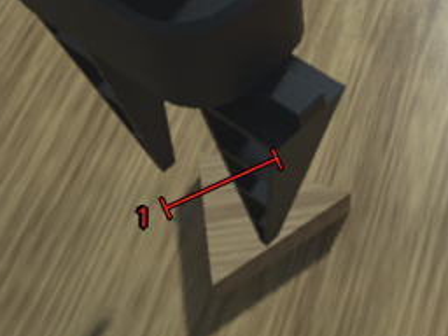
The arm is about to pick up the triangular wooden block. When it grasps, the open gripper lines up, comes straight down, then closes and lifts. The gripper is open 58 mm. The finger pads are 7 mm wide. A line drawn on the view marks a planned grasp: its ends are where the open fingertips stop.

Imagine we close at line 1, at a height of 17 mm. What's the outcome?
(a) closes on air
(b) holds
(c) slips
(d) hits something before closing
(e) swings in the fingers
a
